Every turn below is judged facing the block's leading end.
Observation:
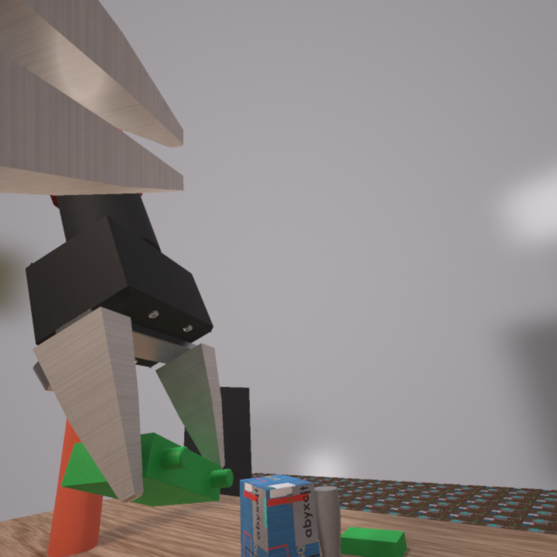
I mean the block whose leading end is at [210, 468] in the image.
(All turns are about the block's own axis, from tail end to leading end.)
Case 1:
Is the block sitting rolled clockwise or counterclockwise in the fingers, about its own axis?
clockwise
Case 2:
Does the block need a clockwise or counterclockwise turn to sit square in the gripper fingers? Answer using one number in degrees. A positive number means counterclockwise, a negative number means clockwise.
18
